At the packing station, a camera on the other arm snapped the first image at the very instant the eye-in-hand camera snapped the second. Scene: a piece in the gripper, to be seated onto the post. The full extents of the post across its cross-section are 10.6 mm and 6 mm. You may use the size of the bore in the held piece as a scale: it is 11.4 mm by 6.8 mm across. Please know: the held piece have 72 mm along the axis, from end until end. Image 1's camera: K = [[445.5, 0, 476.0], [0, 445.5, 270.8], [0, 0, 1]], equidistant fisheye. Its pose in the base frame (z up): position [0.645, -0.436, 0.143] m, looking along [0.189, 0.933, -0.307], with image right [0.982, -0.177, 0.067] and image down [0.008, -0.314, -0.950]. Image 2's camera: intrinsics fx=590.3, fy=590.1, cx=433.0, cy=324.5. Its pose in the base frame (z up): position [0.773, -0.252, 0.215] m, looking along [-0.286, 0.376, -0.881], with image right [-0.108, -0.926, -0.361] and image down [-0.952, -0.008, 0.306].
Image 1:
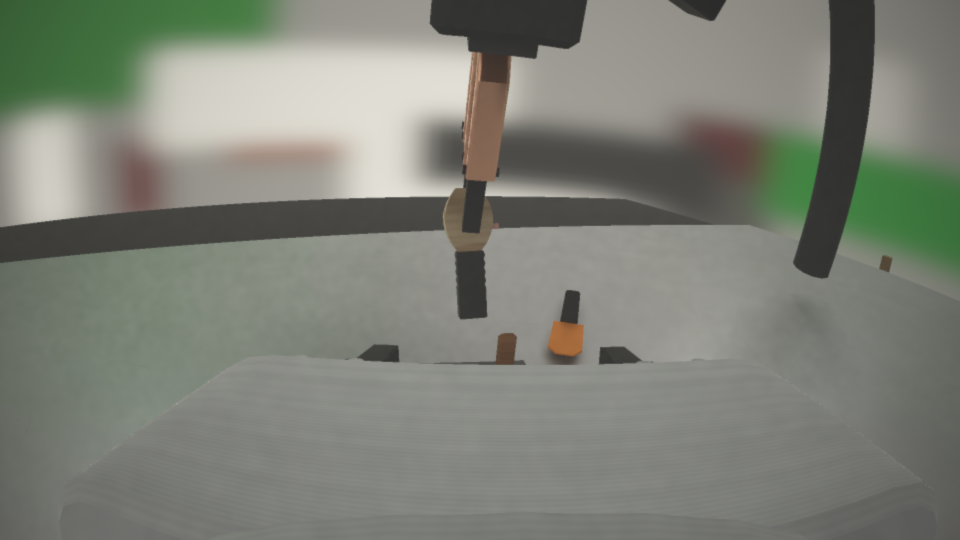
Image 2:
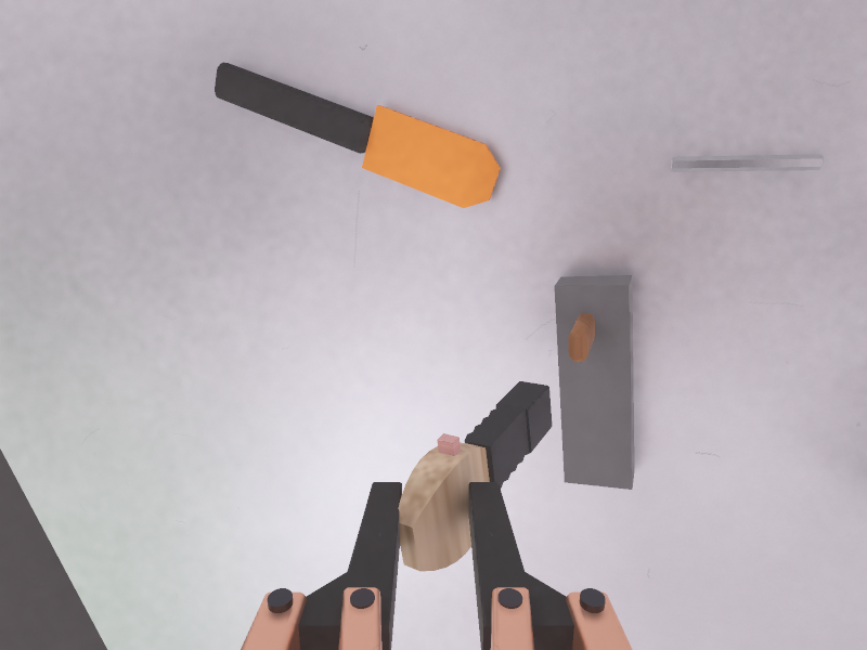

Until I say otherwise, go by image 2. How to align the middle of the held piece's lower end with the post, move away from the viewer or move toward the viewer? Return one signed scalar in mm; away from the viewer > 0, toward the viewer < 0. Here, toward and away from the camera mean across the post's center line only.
-21.7
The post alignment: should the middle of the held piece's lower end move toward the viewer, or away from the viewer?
toward
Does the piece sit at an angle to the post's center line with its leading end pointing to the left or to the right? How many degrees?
10 deg right
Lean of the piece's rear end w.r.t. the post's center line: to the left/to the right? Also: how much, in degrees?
10 deg left
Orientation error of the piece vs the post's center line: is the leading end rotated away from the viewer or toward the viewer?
toward
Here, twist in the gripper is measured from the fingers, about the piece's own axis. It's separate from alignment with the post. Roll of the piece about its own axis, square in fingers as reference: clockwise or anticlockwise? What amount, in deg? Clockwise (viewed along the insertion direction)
9 deg anticlockwise
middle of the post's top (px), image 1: [507, 334]
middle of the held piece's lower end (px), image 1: [472, 316]
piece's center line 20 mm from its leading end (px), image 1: [470, 281]
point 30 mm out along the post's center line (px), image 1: [513, 282]
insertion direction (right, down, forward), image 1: [-0.07, 0.95, 0.31]
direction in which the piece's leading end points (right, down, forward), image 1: [0.05, 0.99, 0.11]
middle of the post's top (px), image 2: [577, 348]
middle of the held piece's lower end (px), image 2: [535, 403]
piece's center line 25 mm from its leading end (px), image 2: [500, 443]
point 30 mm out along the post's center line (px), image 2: [561, 386]
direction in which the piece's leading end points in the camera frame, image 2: [0.55, -0.37, 0.75]
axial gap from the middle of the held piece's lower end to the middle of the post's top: 4.9 mm
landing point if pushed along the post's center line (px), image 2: [538, 397]
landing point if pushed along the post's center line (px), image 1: [471, 324]
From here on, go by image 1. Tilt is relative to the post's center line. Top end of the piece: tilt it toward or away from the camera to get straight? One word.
toward
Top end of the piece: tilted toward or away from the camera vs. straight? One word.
away
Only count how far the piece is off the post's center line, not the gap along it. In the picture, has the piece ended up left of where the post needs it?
Yes
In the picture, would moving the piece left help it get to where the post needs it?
No
